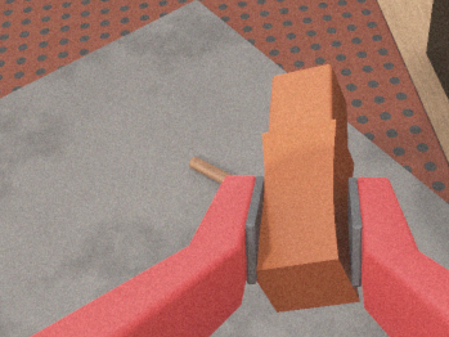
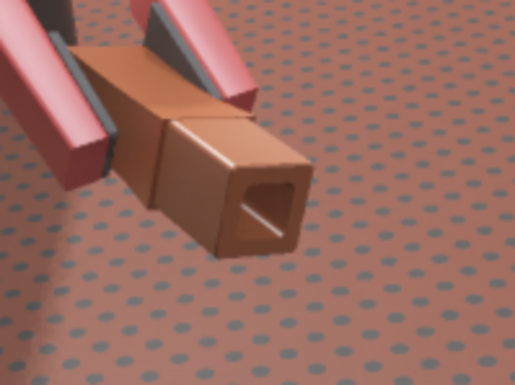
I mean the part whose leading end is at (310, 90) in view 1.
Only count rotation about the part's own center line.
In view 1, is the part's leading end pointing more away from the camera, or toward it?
away

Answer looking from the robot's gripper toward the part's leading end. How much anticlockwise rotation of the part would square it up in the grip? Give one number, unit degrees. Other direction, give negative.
-17
